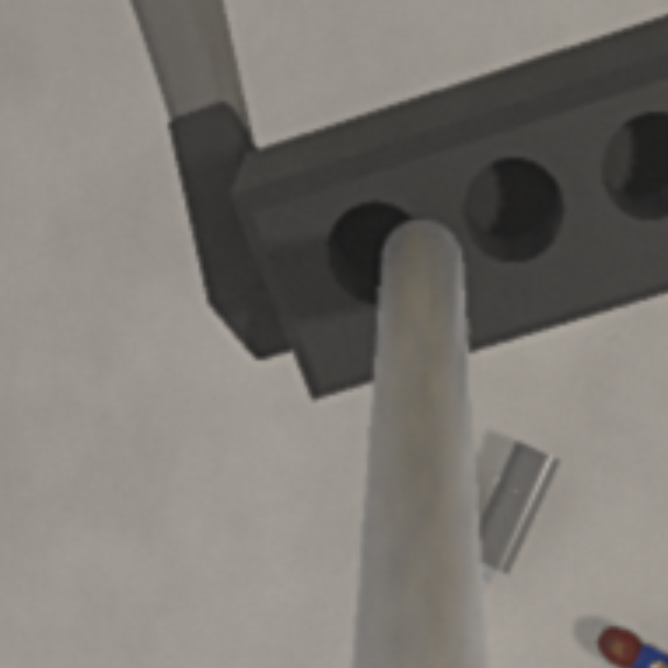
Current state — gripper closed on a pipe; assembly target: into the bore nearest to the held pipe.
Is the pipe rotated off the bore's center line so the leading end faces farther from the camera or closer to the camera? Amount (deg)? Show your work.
If it were straight, the pipe would be seen about 17° from end-on
It's seen about 18° from end-on
Its tail end leans 18 - 17 = 1° farther from the camera, so its leading end points closer to the camera
Answer: 1° closer
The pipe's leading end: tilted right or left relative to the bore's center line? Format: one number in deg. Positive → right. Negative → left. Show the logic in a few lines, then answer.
Leading end at [422, 261]
50 mm back along its center line: [421, 421]
If it were straight, that would be at [422, 417]
The difference has a component of 0.9 px left
At about 9.97 px/mm, that's 0.9 / 9.97 = 0.1 mm
Its tail end leans asin(0.1 / 50) = 0° that way
Answer: 0
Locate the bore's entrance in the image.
[377, 254]
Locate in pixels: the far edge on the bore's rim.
[376, 304]
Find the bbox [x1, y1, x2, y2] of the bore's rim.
[327, 201, 427, 304]
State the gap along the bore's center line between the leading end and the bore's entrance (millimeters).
2.3
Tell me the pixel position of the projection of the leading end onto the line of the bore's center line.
[377, 259]
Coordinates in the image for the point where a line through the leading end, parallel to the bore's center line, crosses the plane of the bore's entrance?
[422, 255]
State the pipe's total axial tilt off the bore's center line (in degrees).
1
